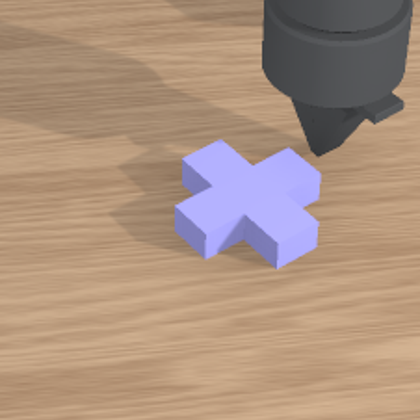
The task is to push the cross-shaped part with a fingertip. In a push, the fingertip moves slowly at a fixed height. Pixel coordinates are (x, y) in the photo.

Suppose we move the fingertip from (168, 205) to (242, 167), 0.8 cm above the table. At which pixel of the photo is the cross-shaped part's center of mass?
(248, 202)

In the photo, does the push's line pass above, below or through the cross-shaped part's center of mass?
Above it

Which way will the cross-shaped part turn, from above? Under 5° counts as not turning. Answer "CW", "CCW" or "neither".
CW
